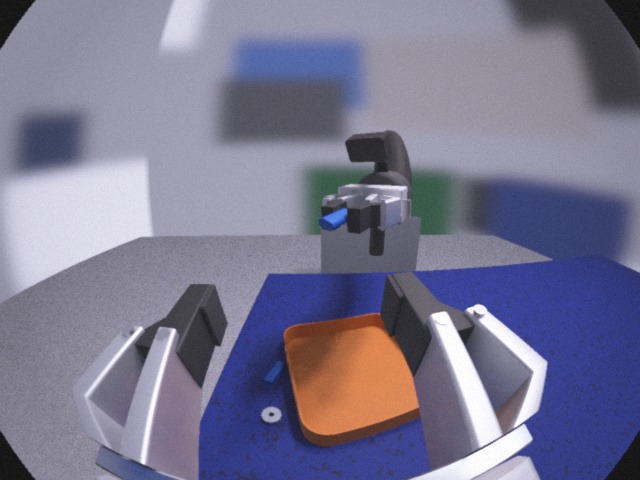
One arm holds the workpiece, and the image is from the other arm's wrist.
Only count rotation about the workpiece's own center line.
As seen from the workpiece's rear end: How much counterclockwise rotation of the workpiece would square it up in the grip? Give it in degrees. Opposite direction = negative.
-24
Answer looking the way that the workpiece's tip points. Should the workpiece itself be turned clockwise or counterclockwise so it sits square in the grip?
clockwise
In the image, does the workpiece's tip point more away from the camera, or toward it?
toward
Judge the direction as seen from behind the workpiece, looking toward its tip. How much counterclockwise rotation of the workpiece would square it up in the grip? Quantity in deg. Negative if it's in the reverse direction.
-24
